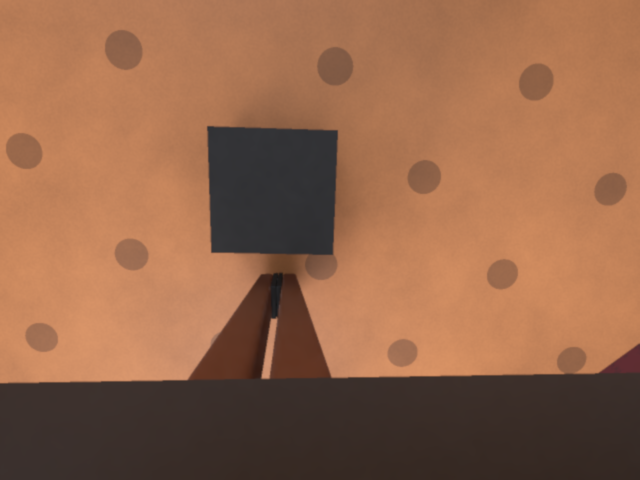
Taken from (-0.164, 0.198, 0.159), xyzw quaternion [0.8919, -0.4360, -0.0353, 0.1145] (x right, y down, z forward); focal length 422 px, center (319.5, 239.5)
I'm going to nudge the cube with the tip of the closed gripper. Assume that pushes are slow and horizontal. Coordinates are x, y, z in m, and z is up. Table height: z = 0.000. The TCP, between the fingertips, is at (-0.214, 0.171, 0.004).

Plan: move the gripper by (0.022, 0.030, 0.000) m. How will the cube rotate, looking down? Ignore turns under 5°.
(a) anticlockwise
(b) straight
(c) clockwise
c
